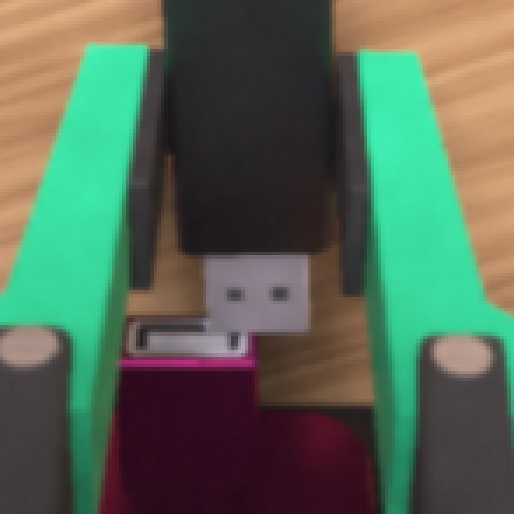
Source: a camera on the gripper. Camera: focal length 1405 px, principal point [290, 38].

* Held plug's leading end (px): [258, 322]
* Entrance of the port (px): [188, 337]
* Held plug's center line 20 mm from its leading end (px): [253, 179]
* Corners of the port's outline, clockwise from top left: [137, 323], [240, 324], [239, 351], [134, 350]
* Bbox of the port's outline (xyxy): [134, 323, 240, 351]
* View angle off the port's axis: 51°
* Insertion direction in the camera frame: [-0.02, 0.89, 0.46]
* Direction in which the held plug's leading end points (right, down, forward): [0.02, 0.91, 0.42]
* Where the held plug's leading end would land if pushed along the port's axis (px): [258, 325]
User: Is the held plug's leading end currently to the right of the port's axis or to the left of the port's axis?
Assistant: Right
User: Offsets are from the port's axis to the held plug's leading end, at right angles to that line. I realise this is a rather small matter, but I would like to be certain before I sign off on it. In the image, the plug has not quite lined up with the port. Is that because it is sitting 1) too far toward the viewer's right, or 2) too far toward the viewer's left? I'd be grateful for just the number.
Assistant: 1
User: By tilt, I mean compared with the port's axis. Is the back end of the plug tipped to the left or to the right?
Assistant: left
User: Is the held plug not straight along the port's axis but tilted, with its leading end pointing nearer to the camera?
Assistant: Yes
